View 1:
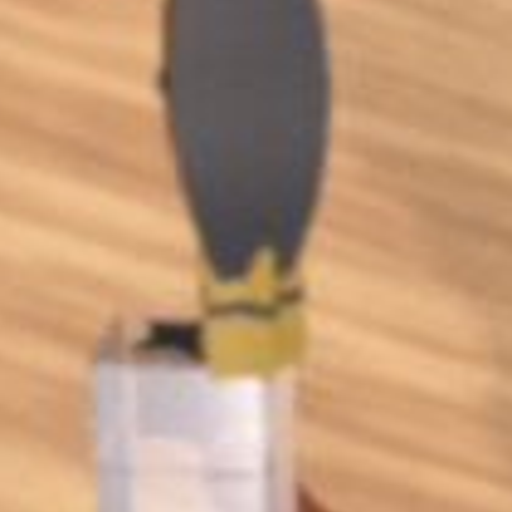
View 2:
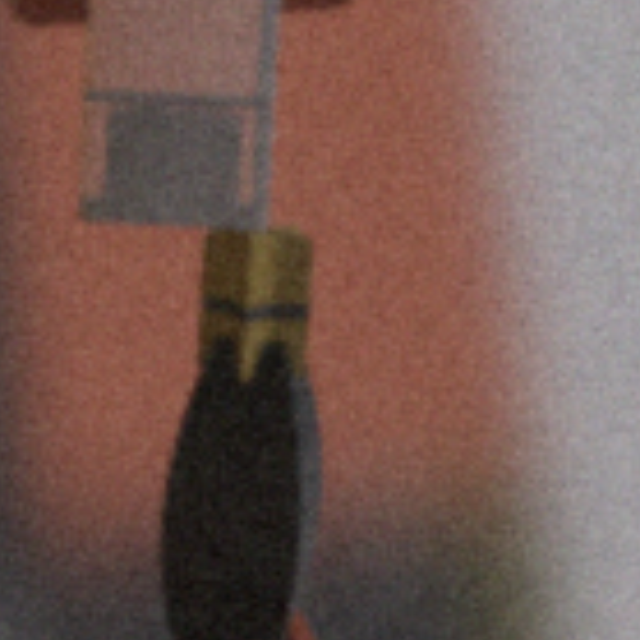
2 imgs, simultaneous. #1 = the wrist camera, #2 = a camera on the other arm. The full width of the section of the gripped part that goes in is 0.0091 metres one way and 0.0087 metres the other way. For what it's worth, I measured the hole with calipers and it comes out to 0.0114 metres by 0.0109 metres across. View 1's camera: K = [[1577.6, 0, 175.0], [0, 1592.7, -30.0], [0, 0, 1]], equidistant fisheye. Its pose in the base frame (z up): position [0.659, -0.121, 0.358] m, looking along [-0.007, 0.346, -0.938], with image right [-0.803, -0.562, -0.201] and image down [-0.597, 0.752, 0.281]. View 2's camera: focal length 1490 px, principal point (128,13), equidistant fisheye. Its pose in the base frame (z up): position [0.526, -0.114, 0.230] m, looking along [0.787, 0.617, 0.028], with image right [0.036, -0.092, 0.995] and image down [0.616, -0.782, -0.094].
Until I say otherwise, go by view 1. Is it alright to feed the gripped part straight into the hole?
Not yet. Turn the gripped part 16 degrees clockwise, as seen from its rear end. Move the gripped part 5.1 mm left and 8.4 mm farther from the camera. Then push it straight in.
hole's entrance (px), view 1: (192,335)
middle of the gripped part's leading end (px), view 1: (251,367)
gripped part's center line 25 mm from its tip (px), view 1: (242,78)
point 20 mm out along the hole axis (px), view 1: (183,119)
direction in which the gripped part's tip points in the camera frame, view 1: [0.04, 0.99, 0.14]
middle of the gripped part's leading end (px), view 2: (262,228)
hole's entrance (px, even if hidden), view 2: (169,211)
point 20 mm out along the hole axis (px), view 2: (157,434)
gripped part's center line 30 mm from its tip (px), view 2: (239,569)
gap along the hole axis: 0.2 mm
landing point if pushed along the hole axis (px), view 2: (262,226)
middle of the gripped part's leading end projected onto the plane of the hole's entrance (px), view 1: (251,368)

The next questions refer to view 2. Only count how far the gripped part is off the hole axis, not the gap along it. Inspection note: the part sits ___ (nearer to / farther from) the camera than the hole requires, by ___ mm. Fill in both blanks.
Nearer to, 5.9 mm

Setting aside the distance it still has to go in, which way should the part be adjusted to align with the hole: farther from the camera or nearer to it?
Farther
